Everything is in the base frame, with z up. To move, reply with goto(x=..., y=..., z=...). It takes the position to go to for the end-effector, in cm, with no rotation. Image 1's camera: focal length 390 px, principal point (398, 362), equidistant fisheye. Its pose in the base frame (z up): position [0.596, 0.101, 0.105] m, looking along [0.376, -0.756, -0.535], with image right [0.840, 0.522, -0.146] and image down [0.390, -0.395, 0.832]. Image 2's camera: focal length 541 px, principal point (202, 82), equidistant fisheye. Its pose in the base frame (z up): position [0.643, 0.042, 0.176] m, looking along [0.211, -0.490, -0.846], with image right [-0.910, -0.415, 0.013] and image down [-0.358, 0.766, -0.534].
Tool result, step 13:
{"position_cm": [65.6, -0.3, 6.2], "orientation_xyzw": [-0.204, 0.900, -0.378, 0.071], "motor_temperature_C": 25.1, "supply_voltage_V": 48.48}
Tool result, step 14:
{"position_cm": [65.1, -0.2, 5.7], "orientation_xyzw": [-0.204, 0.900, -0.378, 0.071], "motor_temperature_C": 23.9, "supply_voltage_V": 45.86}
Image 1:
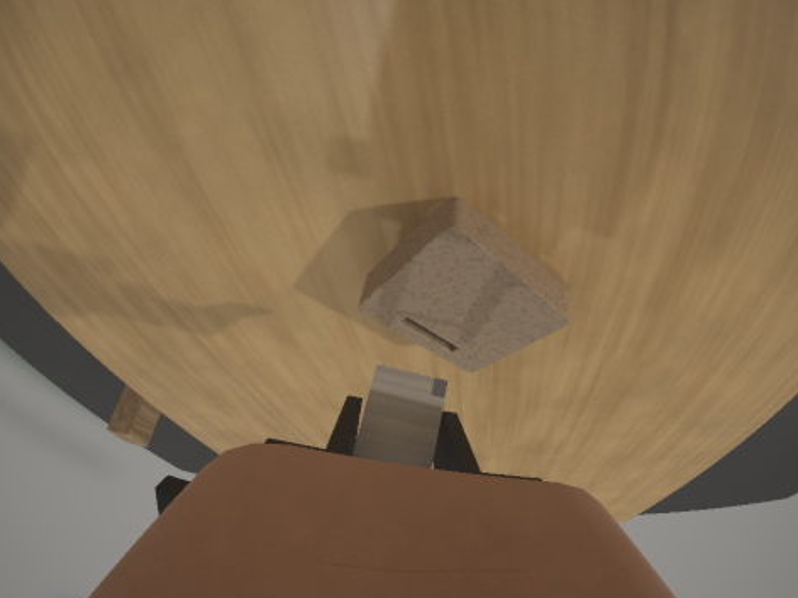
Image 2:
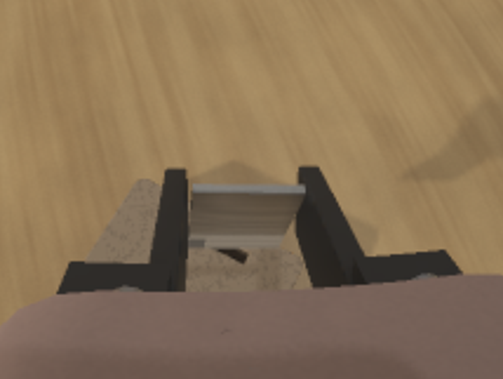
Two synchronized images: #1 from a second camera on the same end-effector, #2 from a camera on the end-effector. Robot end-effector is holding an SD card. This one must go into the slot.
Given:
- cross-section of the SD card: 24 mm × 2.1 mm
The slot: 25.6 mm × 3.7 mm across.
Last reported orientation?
[-0.204, 0.900, -0.378, 0.071]

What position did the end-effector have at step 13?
[65.6, -0.3, 6.2]

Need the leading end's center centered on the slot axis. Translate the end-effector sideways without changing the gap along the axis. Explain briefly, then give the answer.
Now at [65.1, -0.2, 5.7]
Move by [0.8, -0.5, 0.0]
x: 65.1 + 0.8 = 65.9
y: -0.2 - 0.5 = -0.7
z: 5.7 + 0.0 = 5.7
Answer: goto(x=65.9, y=-0.7, z=5.7)
